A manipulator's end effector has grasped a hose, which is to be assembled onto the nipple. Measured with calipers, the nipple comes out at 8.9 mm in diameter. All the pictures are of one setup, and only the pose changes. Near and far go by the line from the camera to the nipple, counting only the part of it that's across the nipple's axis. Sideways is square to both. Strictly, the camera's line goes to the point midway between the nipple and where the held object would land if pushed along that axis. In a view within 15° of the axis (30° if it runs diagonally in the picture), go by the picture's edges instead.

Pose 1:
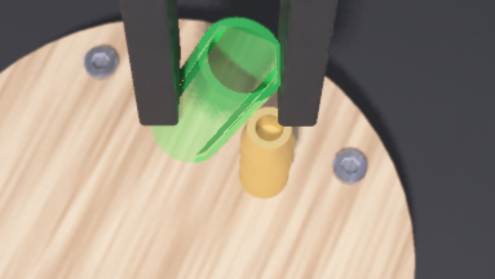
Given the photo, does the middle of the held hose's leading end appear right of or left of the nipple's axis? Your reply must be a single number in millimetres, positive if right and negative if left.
-12.5

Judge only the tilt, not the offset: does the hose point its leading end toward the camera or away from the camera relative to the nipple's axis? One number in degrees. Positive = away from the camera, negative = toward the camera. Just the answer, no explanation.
0

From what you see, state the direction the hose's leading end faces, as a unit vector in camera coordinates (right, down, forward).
[-0.34, 0.31, 0.89]

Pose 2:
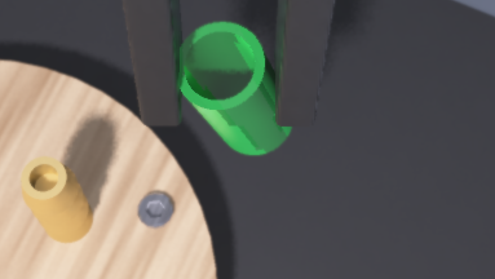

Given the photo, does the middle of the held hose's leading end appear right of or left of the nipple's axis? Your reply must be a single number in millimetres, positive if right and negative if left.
33.7

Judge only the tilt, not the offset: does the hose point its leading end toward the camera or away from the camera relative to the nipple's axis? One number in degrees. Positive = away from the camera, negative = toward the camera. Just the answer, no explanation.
2

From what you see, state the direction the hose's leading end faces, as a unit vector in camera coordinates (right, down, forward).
[0.14, 0.23, 0.96]

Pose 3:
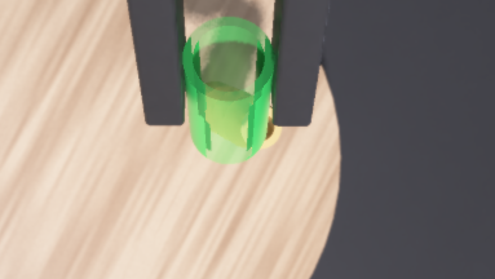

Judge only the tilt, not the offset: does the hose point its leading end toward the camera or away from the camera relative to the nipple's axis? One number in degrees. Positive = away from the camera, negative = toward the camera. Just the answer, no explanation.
29

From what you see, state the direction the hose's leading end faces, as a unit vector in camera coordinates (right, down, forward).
[-0.05, 0.32, 0.95]

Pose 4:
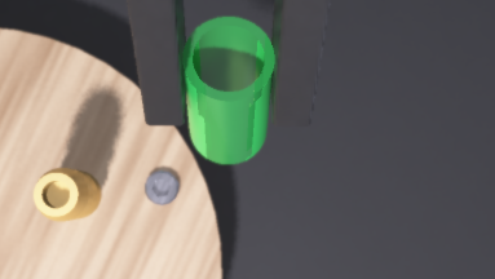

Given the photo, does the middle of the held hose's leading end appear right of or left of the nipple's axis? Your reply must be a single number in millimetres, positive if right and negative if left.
27.2

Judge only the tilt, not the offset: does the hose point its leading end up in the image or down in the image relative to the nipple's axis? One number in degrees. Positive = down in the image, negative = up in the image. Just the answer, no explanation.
16

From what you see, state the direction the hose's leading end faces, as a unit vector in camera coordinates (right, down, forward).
[-0.05, 0.32, 0.95]
